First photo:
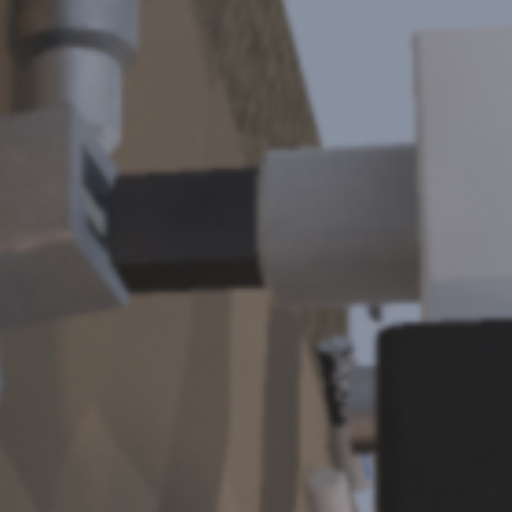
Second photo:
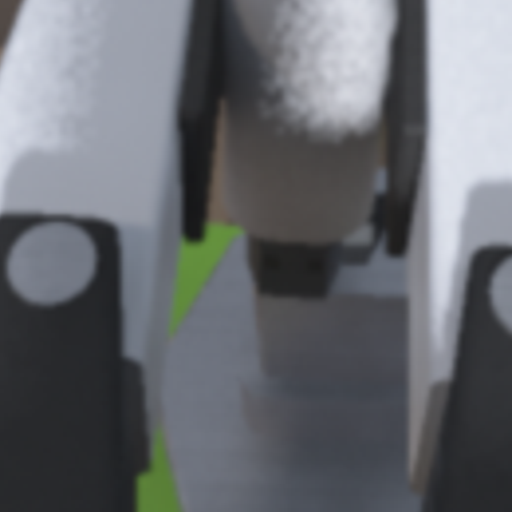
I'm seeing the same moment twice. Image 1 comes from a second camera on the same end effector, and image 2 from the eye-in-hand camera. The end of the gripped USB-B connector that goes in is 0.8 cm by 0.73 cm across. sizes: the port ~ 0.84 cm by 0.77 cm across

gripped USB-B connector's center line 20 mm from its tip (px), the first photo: [368, 225]
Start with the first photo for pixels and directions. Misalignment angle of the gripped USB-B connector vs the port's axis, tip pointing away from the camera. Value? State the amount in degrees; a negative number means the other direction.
-1
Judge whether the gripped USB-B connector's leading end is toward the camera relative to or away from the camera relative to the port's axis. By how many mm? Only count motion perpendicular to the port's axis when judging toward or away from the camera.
toward, 5.6 mm
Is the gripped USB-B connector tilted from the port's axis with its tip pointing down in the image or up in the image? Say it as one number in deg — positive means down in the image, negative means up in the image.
-8
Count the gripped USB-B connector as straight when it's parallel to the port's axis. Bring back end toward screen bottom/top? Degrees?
Toward screen top, 8°
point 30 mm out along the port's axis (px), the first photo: [446, 137]
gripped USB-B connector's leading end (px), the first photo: [121, 238]
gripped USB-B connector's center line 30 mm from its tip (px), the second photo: [307, 40]
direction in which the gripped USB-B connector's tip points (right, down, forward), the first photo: [-0.99, 0.06, 0.10]
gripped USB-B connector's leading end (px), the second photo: [294, 258]
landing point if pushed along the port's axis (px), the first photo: [86, 245]
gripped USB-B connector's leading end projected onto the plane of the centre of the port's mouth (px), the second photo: [295, 279]
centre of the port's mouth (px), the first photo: [99, 205]
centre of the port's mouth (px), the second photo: [336, 226]
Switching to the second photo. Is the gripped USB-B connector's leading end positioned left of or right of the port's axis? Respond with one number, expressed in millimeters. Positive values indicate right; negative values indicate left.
-3.8
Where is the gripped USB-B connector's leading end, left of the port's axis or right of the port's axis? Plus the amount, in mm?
left, 3.8 mm
